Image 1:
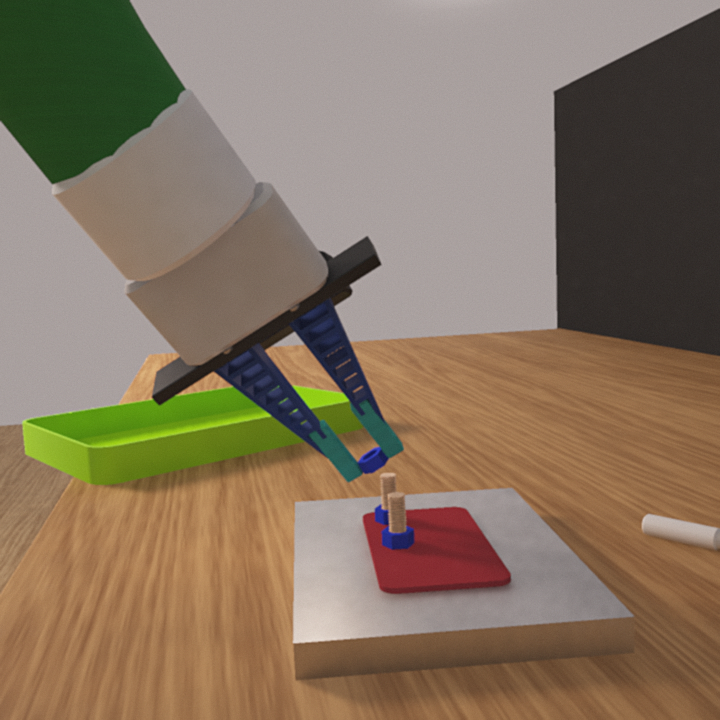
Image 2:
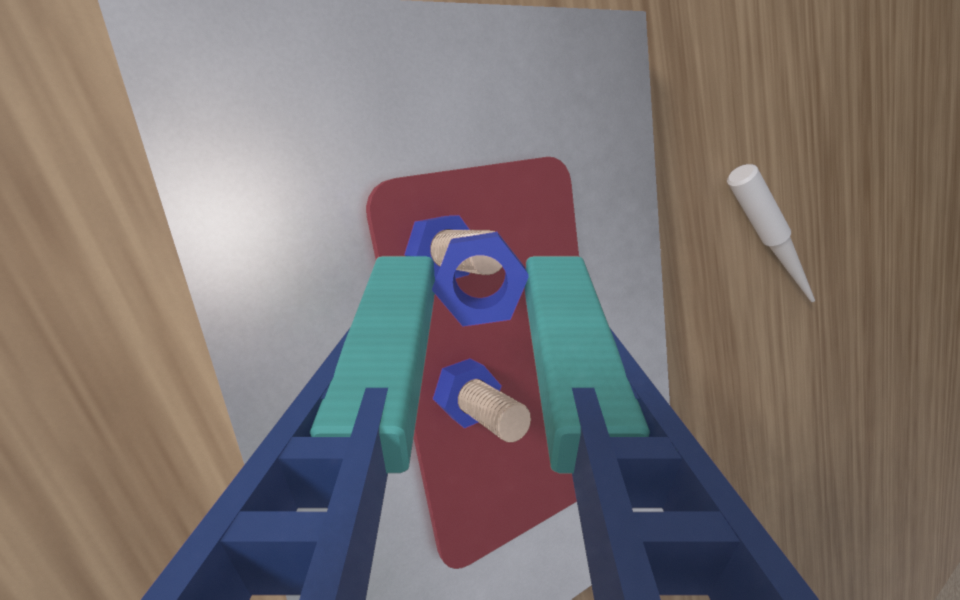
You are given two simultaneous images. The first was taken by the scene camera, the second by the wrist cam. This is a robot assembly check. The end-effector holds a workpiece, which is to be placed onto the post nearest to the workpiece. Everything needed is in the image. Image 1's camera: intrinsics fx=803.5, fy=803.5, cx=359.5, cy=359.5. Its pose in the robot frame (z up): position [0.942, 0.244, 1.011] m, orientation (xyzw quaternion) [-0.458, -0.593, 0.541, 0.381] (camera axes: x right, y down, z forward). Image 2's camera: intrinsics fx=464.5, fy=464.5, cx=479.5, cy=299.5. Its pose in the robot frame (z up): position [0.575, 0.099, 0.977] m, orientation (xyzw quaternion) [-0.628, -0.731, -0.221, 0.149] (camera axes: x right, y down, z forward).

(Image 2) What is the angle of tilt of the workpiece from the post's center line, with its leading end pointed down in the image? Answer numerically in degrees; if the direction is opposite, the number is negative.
-10
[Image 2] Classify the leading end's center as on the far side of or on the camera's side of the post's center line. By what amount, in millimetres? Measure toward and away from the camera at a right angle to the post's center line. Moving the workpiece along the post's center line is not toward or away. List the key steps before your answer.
Image 2: leading end at (480, 273), post at (489, 253)
Image 1: leading end at (377, 466), post at (388, 474)
Let g be the gap along the axis, d the offset away from image 2's camera, and s the offset downward in image 2
s ≈ 3.7 mm
In image 2 it looks -1.2 mm out along the axis: 0.52 g + 0.86 d - 0.04 s = -1.2
In image 1 it looks 4.4 mm out along the axis: 0.96 g - 0.06 d - 0.26 s = 4.4
Solving: g = 5.3 mm, d = -4.4 mm
Final answer: 4.4 mm to the camera's side
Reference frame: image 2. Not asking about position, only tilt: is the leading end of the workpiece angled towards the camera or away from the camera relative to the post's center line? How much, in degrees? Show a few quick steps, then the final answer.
Leading end at (480, 273)
10 mm back along its center line: (480, 287)
If it were straight, that would be at (514, 279)
The difference has a component of 27.6 px towards the camera
At about 5.86 px/mm, that's 27.6 / 5.86 = 4.7 mm
Its back end leans asin(4.7 / 10) = 28° that way, so its leading end points away from the camera
Final answer: 28 degrees away
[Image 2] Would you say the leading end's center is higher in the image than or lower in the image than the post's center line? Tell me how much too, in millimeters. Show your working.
Leading end at (480, 273), post at (489, 253)
Gap along the axis ≈ 5.2 mm
Pushed straight on, it lands at (465, 270)
Its miss has a component of 20.9 px down in the image
Scale that way ≈ 5.71 px/mm
Offset = 20.9 / 5.71 = 3.7 mm
Final answer: 3.7 mm lower
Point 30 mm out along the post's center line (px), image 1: (385, 414)
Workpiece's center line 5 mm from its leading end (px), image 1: (371, 457)
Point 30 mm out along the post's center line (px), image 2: (615, 265)
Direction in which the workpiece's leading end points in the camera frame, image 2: [0.00, -0.26, 0.97]
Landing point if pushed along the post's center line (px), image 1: (377, 476)
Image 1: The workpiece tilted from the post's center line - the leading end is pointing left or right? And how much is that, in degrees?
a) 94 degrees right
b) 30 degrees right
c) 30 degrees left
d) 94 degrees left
b
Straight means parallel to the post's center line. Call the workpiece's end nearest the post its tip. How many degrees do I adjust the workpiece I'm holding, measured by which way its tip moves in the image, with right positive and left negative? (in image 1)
-30°
